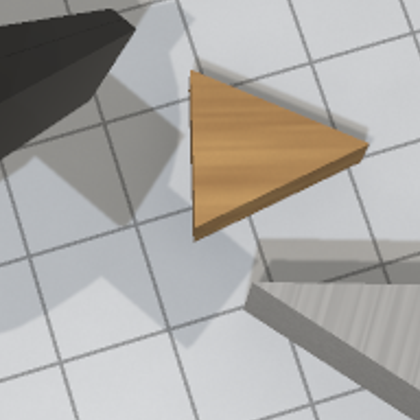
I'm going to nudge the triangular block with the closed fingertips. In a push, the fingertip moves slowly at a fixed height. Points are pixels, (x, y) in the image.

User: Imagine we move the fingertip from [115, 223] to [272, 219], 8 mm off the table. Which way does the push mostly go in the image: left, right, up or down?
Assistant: right

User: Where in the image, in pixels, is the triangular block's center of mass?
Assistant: [249, 155]

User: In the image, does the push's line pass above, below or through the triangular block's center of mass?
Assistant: Below it

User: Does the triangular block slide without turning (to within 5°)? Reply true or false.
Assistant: false
